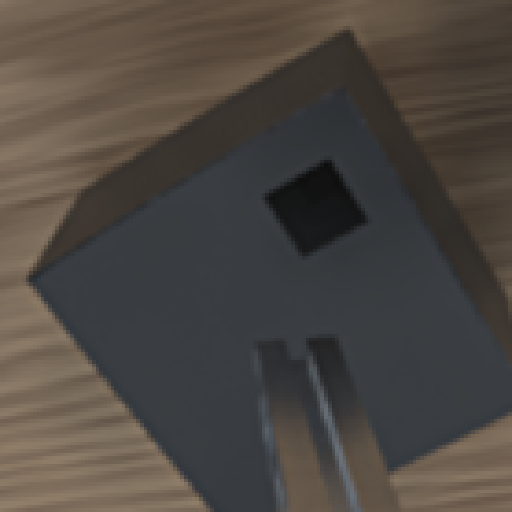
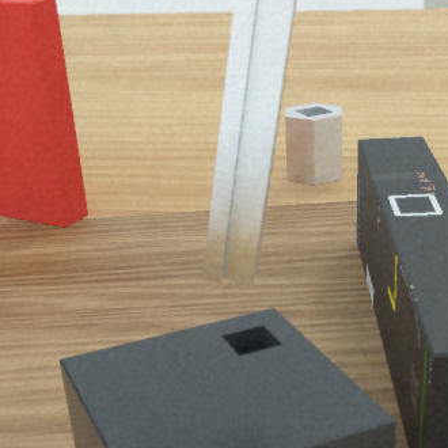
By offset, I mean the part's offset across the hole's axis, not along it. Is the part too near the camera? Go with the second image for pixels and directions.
Yes

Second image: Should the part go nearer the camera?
No

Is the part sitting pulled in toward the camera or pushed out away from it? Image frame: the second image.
Pulled in toward the camera, 13 mm.

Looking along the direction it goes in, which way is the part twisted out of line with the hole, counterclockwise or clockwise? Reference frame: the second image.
It's twisted 31° clockwise out of line.

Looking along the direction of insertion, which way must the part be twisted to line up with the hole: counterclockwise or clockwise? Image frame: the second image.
counterclockwise

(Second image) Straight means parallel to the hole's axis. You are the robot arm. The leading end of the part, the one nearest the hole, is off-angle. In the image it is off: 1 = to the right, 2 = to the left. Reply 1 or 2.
2

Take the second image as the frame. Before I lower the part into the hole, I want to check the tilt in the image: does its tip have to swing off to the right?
Yes

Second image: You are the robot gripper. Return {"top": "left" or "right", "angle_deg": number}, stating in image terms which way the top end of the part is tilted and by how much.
{"top": "right", "angle_deg": 11}

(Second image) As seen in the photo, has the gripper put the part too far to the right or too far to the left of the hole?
It has put it too far to the left.

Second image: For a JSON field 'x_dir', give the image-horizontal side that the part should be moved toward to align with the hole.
right

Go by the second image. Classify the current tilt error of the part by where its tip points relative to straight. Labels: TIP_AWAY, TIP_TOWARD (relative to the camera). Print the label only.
TIP_TOWARD

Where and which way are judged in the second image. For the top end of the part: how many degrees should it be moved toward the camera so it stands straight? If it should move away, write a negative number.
+3°

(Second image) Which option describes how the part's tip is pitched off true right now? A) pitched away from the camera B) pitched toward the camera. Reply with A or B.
B
